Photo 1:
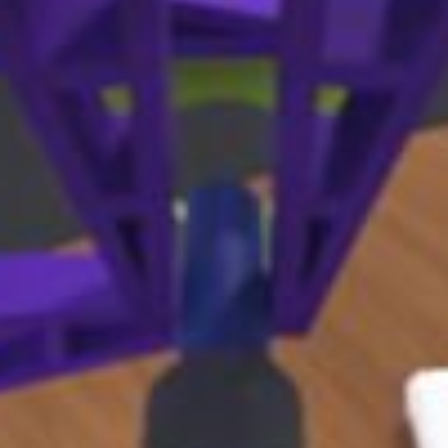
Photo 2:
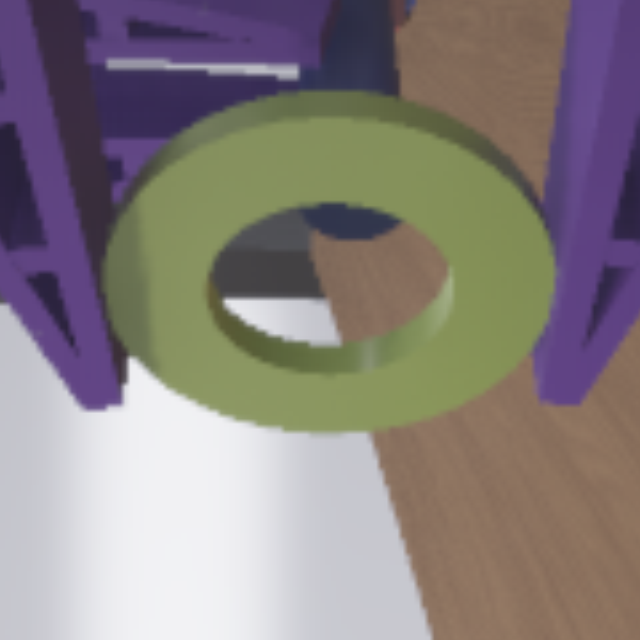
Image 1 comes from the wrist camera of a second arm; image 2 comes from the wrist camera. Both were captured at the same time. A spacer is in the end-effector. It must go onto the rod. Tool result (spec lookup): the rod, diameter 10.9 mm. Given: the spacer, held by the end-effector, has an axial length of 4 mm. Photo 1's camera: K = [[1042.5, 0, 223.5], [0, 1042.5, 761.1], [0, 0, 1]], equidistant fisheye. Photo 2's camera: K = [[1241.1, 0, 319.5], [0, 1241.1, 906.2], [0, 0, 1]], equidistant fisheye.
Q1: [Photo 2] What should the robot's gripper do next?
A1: It's lined up and straight, so guide it straight on.
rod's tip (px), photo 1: [224, 213]
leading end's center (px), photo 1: [223, 166]
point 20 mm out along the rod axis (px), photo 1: [224, 148]
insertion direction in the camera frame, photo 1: [0.00, 0.87, -0.48]
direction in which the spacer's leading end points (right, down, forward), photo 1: [0.00, 0.88, -0.48]
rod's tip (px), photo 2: [354, 201]
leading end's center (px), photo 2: [329, 263]
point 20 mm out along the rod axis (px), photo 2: [361, 343]
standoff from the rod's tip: 9 mm
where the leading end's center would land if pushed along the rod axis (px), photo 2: [327, 201]
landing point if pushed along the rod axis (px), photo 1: [223, 197]
